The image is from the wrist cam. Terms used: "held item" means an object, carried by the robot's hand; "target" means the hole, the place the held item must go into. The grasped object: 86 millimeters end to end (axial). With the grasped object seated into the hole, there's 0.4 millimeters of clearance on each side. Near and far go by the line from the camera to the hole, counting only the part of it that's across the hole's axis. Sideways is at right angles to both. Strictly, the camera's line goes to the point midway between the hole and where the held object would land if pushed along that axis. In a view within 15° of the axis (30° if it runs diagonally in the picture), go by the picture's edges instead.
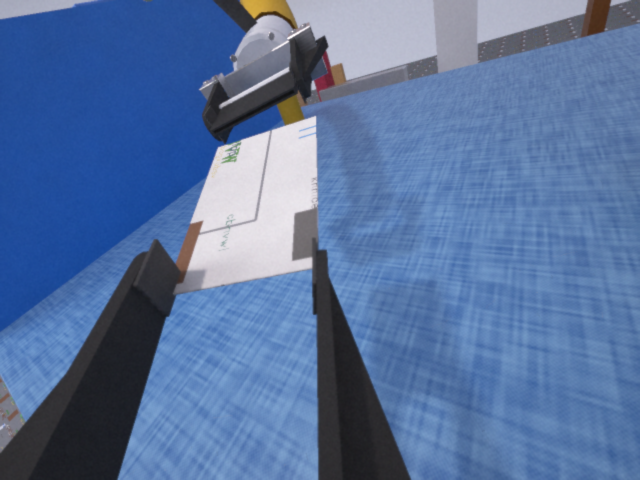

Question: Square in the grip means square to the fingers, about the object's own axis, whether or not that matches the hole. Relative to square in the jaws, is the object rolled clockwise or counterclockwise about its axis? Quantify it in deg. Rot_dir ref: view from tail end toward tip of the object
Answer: Counterclockwise, 18 degrees

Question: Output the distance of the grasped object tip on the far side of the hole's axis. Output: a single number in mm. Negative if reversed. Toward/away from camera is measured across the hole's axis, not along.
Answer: -5

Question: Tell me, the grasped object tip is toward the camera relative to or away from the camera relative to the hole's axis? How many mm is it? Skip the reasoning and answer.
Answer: Toward, 5 mm

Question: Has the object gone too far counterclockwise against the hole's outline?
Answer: No

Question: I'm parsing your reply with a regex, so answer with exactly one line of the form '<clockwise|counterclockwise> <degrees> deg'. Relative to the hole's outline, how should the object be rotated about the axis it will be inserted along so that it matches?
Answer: counterclockwise 6 deg

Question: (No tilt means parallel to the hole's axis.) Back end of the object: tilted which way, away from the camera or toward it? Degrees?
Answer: Away from the camera, 7°
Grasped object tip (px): (265, 133)
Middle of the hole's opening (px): (252, 112)
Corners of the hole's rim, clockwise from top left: (213, 130), (292, 89), (293, 93), (215, 133)
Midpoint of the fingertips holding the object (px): (242, 257)
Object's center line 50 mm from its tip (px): (251, 202)
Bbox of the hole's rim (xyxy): [213, 89, 293, 133]
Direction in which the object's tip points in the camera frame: [-0.02, -0.78, 0.62]
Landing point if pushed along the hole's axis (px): (269, 110)
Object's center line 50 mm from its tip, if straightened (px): (254, 190)
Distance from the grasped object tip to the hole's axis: 10 mm
